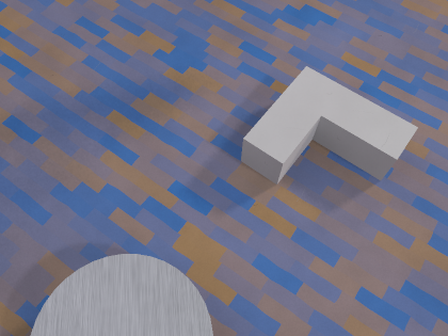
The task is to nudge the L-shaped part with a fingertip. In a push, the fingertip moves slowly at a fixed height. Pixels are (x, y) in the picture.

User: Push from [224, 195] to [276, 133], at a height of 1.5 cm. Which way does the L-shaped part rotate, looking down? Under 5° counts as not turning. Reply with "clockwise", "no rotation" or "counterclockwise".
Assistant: clockwise
